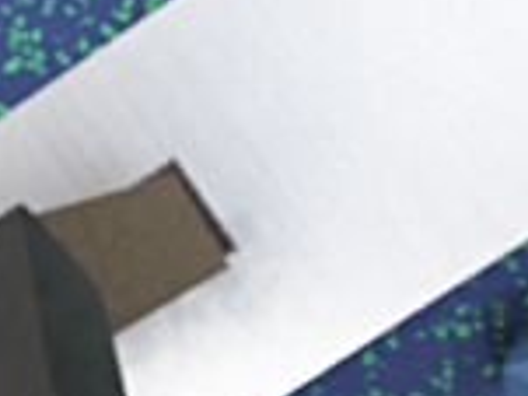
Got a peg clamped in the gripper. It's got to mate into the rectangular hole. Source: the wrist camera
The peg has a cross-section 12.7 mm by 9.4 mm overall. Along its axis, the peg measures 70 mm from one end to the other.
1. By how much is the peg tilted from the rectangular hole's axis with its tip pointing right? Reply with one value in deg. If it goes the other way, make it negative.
18

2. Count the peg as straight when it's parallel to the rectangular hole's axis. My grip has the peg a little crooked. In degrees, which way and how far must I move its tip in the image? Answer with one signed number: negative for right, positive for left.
18°

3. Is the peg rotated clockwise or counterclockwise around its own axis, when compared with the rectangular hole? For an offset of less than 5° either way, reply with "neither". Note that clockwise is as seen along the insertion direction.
neither

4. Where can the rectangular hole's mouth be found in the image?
(170, 228)

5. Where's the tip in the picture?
(170, 239)

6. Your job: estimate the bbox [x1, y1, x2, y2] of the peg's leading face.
[113, 173, 231, 304]

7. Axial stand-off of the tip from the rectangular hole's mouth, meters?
Can't tell exactly from nearly end-on: roughly 0.0110 to 0.0280 m. A look from the side would help.

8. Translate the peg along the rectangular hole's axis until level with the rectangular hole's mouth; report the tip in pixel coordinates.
(170, 222)
